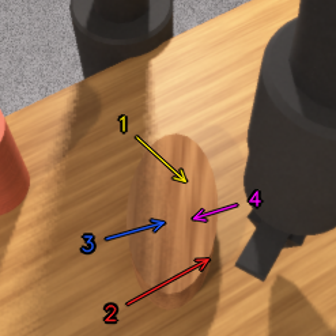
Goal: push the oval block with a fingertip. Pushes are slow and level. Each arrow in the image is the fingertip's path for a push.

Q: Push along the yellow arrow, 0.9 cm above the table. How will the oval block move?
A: It slides, and turns clockwise by about 20° (seen from above).
